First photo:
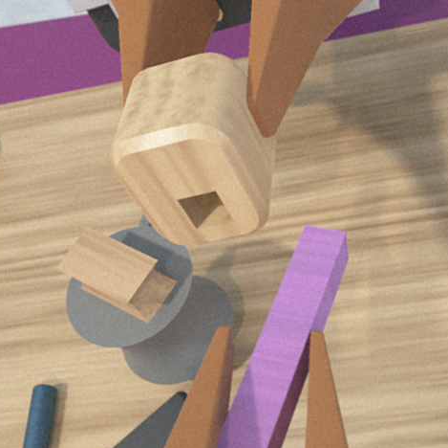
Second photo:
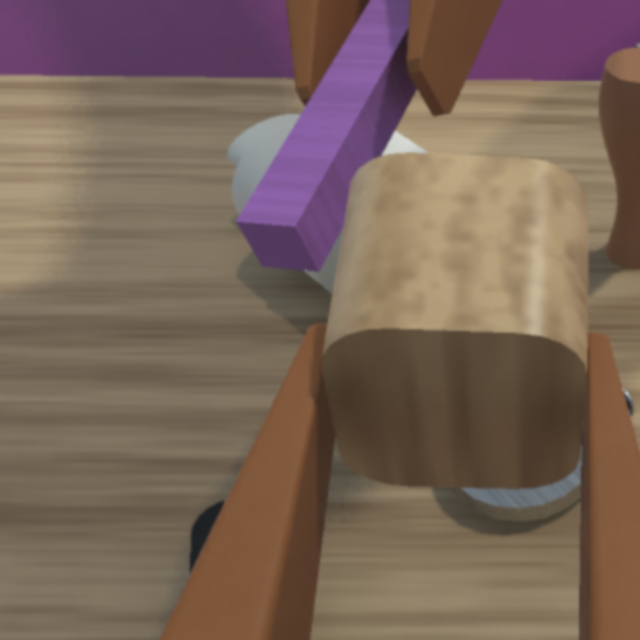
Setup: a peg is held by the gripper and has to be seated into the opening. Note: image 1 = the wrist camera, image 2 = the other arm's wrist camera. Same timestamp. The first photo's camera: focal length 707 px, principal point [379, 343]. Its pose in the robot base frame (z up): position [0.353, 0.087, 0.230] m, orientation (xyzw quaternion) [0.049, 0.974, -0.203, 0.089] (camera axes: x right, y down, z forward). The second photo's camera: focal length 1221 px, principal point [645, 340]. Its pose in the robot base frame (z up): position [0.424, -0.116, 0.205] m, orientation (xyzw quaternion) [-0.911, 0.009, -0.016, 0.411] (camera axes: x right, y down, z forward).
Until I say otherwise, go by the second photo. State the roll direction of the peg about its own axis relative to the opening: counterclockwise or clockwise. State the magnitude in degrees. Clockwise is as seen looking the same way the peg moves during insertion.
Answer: 14° clockwise
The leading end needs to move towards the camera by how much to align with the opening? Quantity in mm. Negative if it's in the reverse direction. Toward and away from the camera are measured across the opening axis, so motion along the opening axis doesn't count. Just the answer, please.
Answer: +12.5
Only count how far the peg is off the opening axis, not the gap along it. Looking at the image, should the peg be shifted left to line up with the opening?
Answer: No
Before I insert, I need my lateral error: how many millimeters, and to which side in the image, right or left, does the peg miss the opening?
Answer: 22.1 mm, left
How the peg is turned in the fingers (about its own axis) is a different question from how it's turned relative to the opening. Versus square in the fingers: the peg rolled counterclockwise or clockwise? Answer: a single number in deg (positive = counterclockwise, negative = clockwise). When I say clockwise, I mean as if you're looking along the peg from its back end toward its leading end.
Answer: +7
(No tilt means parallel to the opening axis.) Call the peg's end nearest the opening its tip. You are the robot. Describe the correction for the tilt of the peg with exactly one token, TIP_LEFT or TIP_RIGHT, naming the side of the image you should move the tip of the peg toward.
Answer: TIP_RIGHT
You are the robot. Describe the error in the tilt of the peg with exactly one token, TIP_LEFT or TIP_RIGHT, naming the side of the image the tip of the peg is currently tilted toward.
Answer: TIP_LEFT
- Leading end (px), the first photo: [327, 242]
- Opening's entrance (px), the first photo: [205, 210]
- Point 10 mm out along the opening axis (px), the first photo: [199, 245]
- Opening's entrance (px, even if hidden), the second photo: [463, 259]
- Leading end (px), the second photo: [278, 247]
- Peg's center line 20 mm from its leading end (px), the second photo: [339, 139]
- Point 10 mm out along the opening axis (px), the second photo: [469, 196]
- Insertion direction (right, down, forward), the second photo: [0.02, 0.80, -0.59]
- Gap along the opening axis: 7.8 mm
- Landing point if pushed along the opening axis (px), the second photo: [268, 295]
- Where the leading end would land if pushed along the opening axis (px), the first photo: [328, 215]
